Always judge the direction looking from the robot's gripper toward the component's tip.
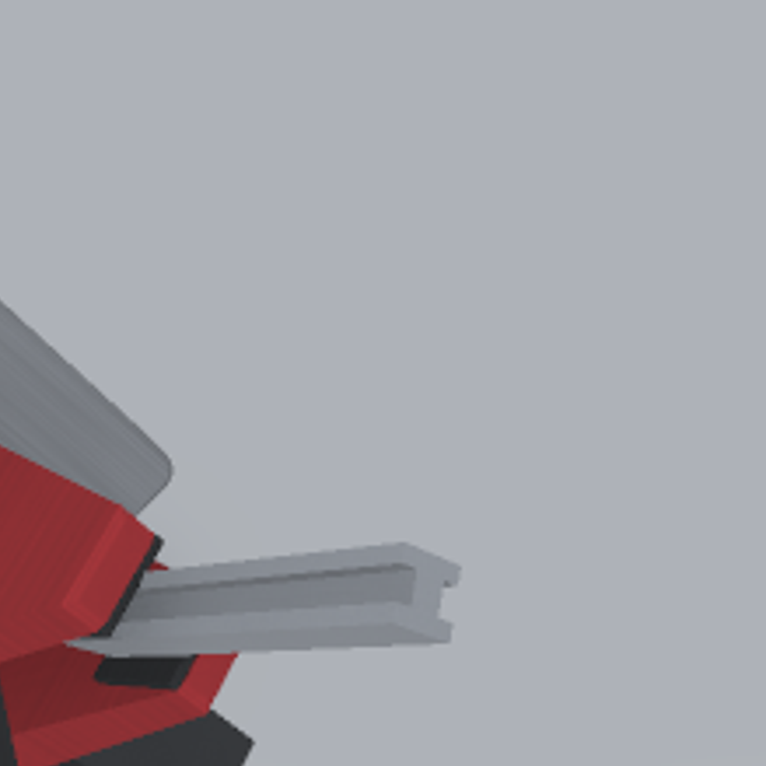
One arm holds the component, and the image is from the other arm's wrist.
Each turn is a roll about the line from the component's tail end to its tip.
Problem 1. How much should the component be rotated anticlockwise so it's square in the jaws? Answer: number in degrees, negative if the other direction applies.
+19
